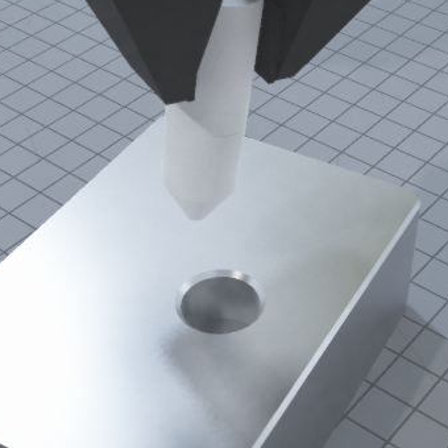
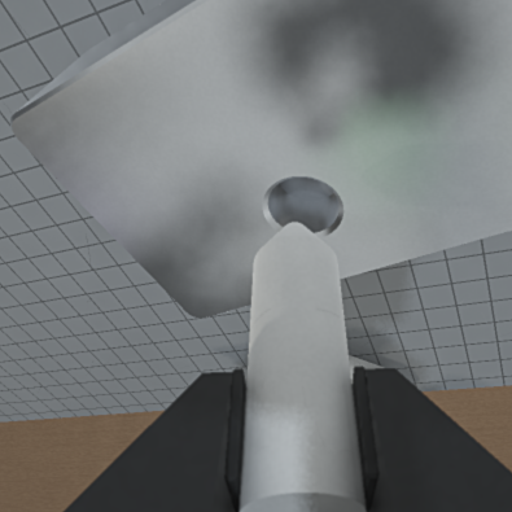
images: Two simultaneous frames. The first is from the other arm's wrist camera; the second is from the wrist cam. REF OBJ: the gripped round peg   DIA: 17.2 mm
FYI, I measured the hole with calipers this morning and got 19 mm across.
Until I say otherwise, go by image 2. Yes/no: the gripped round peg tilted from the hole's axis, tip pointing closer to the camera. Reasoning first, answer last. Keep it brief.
If it were straight, the gripped round peg would be seen about 42° from end-on
It's seen about 44° from end-on
Its rear end leans 44 - 42 = 2° farther from the camera, so its tip points closer to the camera
Final answer: yes
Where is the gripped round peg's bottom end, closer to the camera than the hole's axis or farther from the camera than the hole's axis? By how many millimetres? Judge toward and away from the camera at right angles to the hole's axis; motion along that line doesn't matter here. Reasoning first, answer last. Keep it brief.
Image 2: tip at (294, 230), hole at (302, 209)
Image 1: tip at (195, 214), hole at (220, 300)
Let g be the gap along the axis, d the offset away from image 2's camera, and s the offset to the right in image 2
s ≈ -1.0 mm
In image 2 it looks 4.8 mm out along the axis: 0.63 g + 0.78 d = 4.8
In image 1 it looks 20.2 mm out along the axis: 0.7 g - 0.67 d + 0.25 s = 20.2
Solving: g = 19.8 mm, d = -9.8 mm
Final answer: 9.8 mm closer
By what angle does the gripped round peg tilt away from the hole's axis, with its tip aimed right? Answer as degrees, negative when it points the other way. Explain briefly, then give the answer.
Tip at (294, 230)
50 mm back along its center line: (301, 468)
If it were straight, that would be at (252, 459)
The difference has a component of 50.0 px right
At about 6.95 px/mm, that's 50.0 / 6.95 = 7.2 mm
Its rear end leans asin(7.2 / 50) = 8° that way, so its tip points left
Final answer: -8
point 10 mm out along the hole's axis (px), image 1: (218, 270)
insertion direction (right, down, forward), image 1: [0.00, 0.71, 0.70]
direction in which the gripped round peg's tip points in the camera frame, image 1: [-0.14, 0.73, 0.67]
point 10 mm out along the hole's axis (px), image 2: (298, 234)
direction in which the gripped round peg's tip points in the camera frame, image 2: [-0.01, -0.68, 0.73]
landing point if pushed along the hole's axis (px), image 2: (304, 178)
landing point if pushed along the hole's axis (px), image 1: (200, 275)
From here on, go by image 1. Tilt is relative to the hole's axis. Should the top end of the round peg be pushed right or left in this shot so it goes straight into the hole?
Left.
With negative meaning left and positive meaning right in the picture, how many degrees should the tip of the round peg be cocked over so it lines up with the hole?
8°
